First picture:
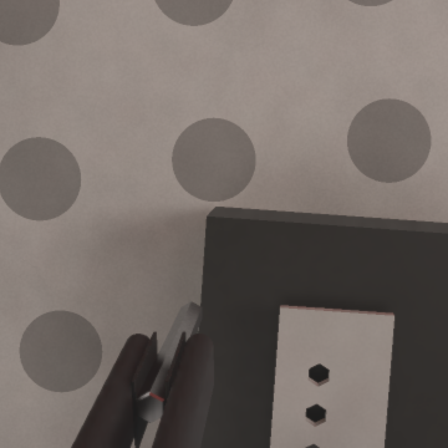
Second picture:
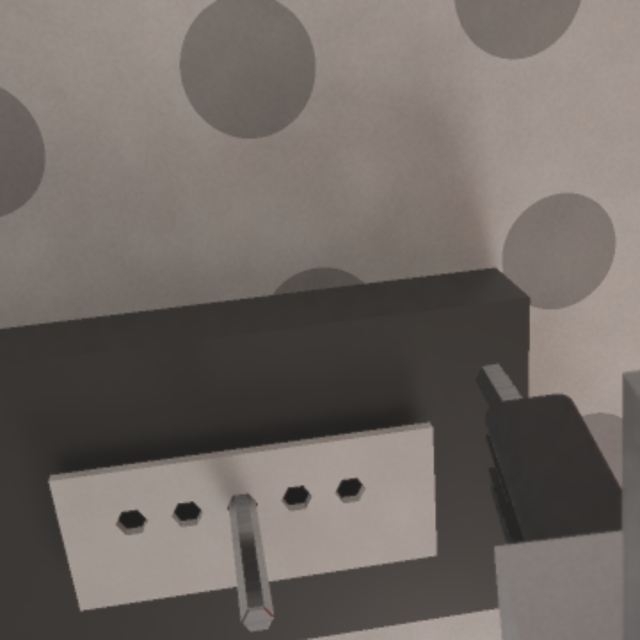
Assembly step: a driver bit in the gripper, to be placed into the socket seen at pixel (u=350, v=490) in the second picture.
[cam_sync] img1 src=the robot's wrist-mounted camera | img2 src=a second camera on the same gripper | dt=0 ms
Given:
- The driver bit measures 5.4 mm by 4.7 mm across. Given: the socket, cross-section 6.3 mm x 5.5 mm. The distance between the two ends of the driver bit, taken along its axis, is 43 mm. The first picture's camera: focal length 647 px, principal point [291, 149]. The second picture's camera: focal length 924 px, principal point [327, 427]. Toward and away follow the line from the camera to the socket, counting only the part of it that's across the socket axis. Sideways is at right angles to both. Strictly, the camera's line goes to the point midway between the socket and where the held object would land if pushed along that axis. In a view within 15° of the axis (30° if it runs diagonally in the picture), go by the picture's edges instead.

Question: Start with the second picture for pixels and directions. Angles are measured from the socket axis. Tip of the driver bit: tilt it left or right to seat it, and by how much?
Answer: Left by 4°

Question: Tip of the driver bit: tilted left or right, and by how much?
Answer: Right by 4°

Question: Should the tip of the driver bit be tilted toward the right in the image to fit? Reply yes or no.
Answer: no

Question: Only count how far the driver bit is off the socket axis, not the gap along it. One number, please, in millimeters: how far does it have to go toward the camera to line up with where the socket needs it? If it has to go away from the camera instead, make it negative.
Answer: -20.8 mm

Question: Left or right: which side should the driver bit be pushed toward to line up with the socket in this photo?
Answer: left
